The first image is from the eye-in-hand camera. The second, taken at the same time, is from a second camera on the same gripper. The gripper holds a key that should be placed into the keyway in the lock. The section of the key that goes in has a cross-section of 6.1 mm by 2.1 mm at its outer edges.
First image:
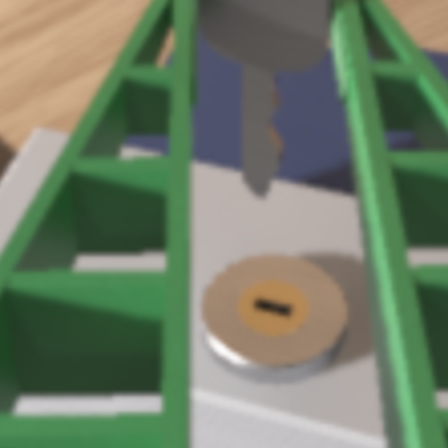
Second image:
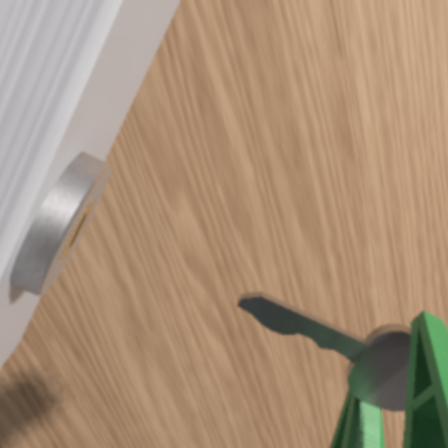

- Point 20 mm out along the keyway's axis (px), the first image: (275, 225)
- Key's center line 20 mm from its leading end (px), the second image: (329, 339)
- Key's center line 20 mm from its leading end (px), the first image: (263, 97)
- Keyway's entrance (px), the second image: (77, 230)
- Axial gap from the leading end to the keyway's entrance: 29.1 mm
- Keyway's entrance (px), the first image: (273, 307)
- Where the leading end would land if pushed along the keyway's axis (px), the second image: (77, 228)
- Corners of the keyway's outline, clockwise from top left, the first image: (256, 297), (294, 306), (290, 318), (252, 308)

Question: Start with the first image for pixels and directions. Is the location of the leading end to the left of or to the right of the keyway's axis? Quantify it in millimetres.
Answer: Left, 2.1 mm

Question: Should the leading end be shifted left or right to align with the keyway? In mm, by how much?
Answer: Right, 2.1 mm
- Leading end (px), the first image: (262, 193)
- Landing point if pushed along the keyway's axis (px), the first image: (261, 315)
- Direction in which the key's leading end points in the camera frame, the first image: [0.01, 0.81, 0.59]

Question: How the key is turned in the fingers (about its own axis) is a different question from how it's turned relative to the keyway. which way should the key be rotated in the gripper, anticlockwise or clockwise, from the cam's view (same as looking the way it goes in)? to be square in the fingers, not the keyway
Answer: anticlockwise

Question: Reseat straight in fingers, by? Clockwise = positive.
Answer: -19°

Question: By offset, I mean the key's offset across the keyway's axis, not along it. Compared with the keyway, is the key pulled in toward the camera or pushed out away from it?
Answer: Pulled in

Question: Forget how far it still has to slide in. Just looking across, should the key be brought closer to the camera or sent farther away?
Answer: farther away
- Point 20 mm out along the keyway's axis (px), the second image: (190, 280)
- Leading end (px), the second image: (239, 299)

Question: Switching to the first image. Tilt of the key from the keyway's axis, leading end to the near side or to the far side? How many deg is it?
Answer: 0 degrees
